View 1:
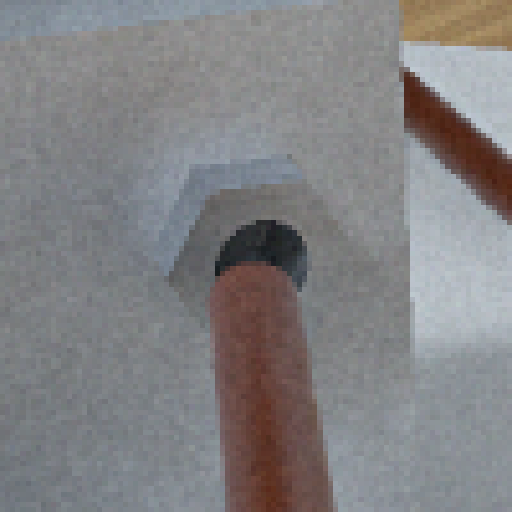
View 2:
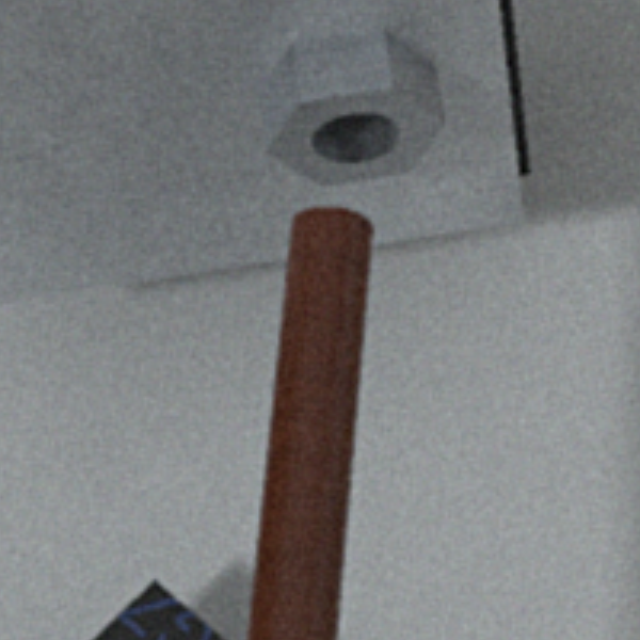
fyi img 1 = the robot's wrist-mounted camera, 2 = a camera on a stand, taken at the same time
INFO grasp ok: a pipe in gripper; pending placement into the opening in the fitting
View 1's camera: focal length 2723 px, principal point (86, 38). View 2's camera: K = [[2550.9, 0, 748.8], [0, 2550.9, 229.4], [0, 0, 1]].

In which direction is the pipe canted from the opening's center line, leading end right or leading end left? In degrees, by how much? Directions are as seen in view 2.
11.3° right
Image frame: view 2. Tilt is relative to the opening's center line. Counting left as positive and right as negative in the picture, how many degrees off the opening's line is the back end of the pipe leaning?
11.3°
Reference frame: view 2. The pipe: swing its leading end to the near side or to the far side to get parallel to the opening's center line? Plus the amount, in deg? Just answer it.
1.2° to the far side
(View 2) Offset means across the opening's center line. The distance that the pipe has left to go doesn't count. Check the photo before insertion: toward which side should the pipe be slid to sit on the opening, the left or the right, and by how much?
The right, 3 mm
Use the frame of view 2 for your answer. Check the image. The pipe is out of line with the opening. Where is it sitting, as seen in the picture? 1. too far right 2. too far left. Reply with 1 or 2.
2
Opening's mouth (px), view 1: (262, 266)
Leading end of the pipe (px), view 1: (253, 305)
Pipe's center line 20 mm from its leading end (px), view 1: (269, 419)
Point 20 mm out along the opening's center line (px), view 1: (332, 362)
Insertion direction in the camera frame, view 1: [-0.19, -0.27, 0.95]
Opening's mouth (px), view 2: (356, 138)
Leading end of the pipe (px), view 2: (332, 227)
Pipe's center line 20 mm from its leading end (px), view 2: (311, 444)
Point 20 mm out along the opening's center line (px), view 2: (384, 340)
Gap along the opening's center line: 0.009 m
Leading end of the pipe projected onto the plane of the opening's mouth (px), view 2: (321, 140)
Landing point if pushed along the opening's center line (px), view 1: (225, 265)
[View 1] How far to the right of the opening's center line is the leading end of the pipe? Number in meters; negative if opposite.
-0.003
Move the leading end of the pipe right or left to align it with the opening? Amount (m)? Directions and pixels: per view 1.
0.003 m right
